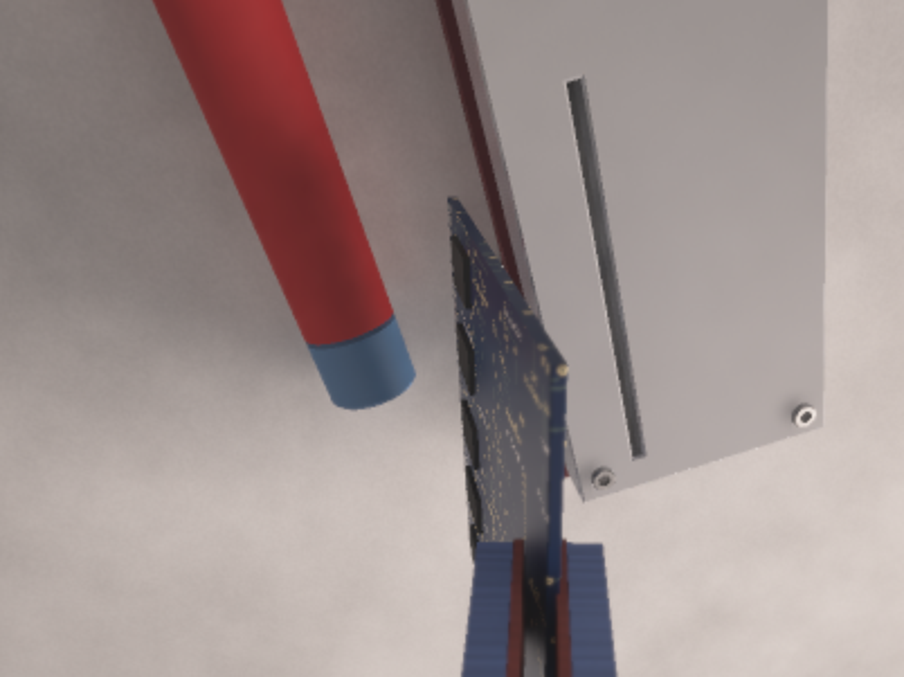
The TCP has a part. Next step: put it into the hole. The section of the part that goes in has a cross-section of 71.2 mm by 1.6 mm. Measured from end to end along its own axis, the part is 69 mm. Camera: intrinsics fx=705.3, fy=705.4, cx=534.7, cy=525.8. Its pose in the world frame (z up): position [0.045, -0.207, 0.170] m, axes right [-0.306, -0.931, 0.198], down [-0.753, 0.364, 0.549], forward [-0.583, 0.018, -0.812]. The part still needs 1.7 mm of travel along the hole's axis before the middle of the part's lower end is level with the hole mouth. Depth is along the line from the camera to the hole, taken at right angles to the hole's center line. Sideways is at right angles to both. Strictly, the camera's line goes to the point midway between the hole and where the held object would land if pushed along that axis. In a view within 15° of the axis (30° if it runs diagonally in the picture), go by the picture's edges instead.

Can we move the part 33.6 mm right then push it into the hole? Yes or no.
No. Tilt the part's rear end 3° towards the camera, pivoting on its leading end. Twist it 13° counterclockwise, as seen from its rear end. Then make that move, and push it straight in.

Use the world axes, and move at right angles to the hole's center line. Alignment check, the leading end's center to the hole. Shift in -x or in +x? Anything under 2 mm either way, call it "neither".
+x

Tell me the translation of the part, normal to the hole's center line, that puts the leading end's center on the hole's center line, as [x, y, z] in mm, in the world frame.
[6.5, -33.0, 0.0]

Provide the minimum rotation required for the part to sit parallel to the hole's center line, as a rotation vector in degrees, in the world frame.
[-1, 3, 0]

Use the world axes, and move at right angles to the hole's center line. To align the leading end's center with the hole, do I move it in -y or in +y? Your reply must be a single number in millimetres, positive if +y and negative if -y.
-33.0

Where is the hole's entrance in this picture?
[611, 298]

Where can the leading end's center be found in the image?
[463, 394]

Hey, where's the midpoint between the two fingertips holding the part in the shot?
[539, 588]

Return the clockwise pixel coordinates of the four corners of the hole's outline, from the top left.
[567, 87], [582, 82], [643, 452], [632, 456]

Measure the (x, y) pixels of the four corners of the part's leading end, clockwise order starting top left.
[447, 206], [457, 205], [475, 534], [468, 535]

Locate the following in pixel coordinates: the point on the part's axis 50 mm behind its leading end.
[517, 551]

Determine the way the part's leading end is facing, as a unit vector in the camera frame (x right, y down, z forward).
[-0.23, -0.58, 0.78]

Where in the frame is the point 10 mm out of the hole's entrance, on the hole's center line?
[627, 314]

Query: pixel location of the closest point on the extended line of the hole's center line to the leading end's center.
[614, 300]

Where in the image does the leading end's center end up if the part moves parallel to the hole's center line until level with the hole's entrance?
[462, 391]
